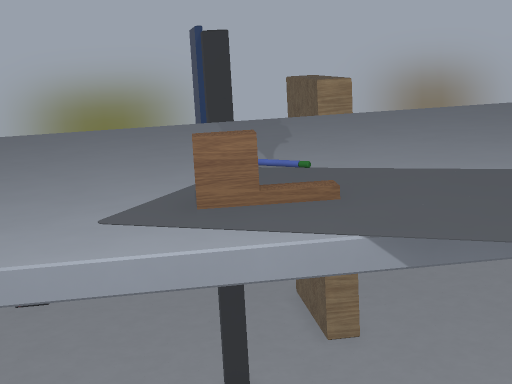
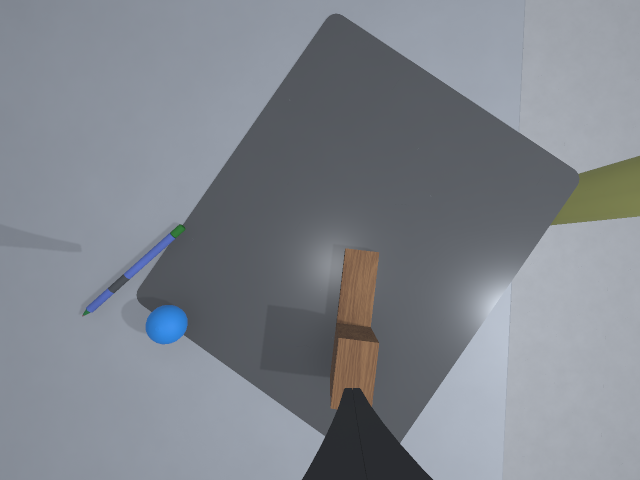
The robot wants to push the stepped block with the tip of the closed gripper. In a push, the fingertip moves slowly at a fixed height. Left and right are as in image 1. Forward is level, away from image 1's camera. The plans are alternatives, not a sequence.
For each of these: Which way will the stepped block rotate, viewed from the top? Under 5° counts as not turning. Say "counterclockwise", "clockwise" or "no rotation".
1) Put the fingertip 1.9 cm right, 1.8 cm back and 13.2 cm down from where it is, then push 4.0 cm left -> no rotation
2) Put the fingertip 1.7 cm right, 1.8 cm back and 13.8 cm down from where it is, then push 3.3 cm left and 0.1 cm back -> no rotation
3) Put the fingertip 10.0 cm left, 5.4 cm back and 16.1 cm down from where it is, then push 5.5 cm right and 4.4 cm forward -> clockwise
